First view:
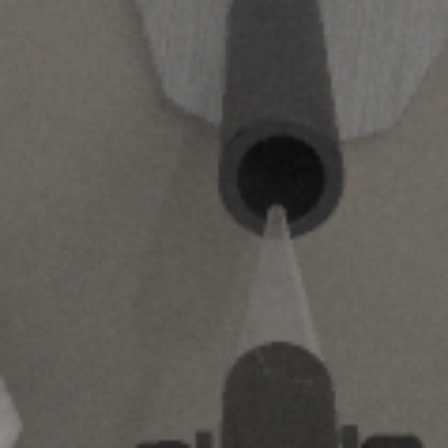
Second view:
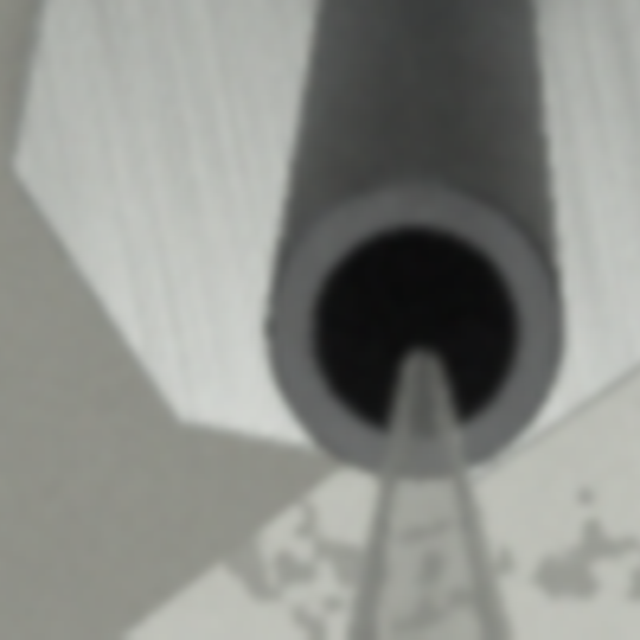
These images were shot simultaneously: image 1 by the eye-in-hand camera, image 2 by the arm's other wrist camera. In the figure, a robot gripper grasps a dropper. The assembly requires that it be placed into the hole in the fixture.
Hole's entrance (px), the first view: [281, 178]
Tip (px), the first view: [276, 212]
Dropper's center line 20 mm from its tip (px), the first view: [277, 302]
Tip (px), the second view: [422, 372]
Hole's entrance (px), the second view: [415, 331]
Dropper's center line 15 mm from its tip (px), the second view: [426, 520]
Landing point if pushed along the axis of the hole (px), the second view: [423, 316]
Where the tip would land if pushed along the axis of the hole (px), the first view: [275, 183]
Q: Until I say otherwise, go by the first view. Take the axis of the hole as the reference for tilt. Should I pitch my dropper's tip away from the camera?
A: No.
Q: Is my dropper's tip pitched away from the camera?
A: Yes.
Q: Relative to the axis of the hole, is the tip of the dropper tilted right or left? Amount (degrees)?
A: 0°
